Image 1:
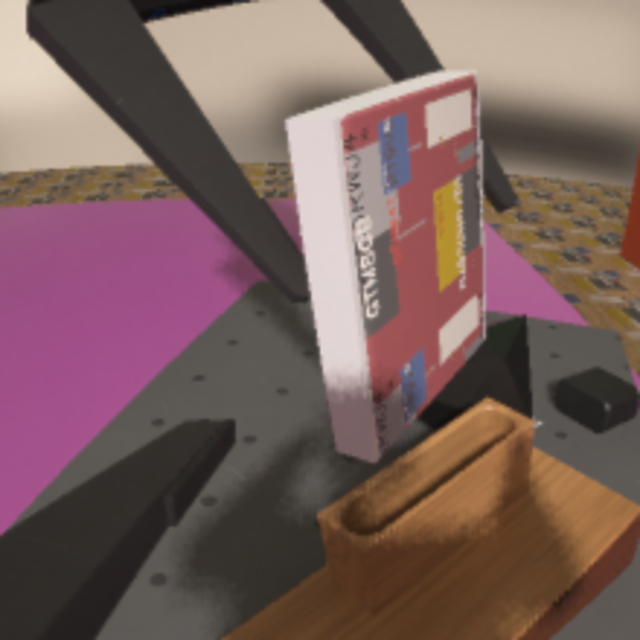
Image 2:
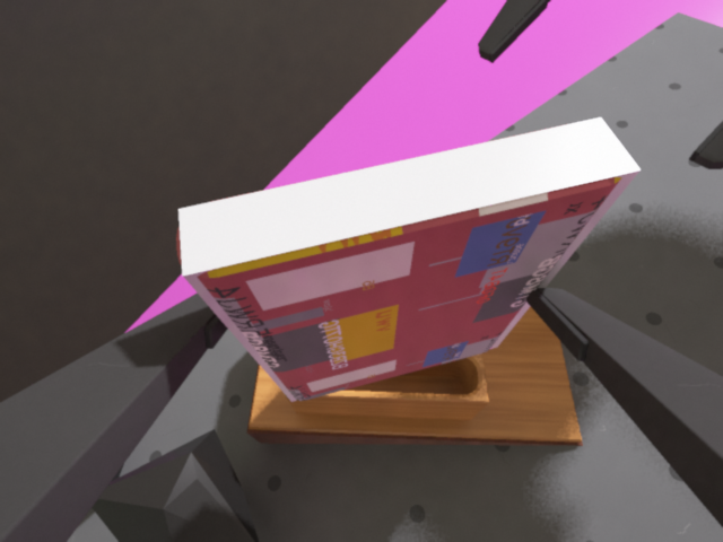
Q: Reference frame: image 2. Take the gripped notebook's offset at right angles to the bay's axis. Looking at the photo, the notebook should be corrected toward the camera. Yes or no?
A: No
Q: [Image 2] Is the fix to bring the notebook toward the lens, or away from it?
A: Away from the lens, 4.3 mm.
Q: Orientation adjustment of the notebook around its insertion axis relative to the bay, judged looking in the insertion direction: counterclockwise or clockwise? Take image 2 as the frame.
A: clockwise
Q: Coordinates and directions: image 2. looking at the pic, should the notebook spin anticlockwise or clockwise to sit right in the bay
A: clockwise
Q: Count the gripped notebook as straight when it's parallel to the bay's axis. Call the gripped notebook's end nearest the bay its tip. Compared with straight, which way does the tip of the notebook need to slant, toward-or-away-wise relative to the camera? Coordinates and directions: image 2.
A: Toward the camera
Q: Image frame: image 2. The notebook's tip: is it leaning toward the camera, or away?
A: away
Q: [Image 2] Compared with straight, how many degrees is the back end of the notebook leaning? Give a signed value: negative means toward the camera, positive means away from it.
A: -3°
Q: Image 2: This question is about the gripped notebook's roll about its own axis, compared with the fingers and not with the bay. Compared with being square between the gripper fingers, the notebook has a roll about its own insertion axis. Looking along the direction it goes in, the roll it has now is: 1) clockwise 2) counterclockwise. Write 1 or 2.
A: 2
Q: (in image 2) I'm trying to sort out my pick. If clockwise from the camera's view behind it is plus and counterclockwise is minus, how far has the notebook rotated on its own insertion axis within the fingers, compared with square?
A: -17°
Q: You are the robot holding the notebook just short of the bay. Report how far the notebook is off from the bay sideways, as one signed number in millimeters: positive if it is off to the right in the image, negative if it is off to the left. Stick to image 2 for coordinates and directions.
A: +0.8 mm
